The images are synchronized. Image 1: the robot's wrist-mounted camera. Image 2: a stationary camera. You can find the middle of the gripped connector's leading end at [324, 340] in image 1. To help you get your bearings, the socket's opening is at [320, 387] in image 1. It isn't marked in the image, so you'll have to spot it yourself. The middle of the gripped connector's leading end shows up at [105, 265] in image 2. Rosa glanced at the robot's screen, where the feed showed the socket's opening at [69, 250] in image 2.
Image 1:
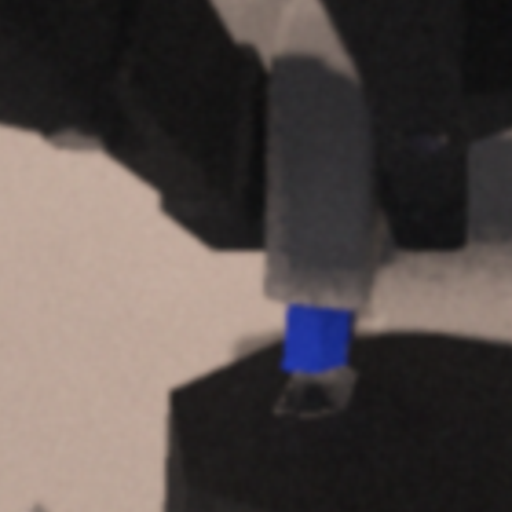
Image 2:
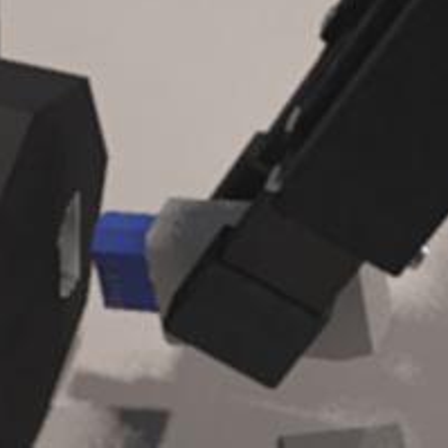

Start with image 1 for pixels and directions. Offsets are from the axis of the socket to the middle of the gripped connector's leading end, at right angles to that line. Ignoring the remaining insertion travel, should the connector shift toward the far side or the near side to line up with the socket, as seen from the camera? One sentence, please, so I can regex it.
It should shift toward the near side.
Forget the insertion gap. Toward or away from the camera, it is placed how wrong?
Too far away from the camera
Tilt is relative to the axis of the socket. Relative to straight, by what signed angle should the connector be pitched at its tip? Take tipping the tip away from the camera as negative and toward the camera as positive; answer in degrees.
+11°
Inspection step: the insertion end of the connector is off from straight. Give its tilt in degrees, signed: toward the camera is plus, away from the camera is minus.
-11°
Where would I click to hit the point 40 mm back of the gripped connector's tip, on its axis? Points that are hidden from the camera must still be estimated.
[338, 83]
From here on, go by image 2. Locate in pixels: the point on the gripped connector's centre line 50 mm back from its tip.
[368, 287]
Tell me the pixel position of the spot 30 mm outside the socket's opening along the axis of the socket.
[227, 287]
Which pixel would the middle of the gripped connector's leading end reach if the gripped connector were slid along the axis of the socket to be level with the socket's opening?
[69, 257]
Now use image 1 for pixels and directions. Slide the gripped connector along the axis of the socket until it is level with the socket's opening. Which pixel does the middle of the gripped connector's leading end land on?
[321, 383]
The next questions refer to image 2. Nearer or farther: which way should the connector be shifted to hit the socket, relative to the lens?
Nearer
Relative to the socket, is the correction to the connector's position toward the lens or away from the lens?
Toward the lens
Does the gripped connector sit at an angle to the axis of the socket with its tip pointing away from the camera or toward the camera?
away
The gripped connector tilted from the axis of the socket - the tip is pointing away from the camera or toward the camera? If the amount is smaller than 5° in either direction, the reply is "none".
away
